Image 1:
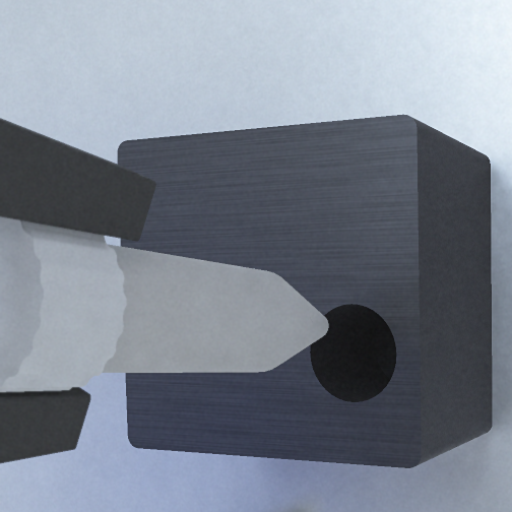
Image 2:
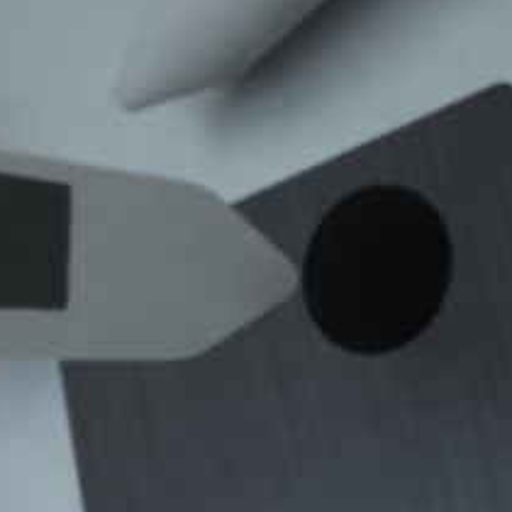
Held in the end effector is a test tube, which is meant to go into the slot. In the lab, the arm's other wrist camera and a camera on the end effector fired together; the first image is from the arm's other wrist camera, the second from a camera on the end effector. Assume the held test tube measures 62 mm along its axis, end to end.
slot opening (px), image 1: (352, 353)
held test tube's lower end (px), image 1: (319, 326)
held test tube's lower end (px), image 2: (281, 278)
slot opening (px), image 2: (375, 268)
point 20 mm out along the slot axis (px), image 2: (271, 234)
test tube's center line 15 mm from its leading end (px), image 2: (185, 270)
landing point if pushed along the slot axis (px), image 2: (334, 293)
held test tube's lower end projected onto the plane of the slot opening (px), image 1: (348, 324)

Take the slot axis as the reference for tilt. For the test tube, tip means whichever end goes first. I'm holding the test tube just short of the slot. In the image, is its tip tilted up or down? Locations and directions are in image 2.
Up

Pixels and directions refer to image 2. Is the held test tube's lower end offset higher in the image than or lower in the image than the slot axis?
lower

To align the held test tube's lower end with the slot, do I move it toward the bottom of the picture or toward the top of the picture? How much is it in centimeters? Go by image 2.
0.42 cm up

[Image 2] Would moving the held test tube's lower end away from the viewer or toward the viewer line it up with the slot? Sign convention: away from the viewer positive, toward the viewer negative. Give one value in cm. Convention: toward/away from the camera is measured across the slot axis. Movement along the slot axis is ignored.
-0.44

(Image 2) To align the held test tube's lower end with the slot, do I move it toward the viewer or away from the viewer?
toward

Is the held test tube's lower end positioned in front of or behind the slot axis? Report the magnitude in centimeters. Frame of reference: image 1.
0.04 cm behind
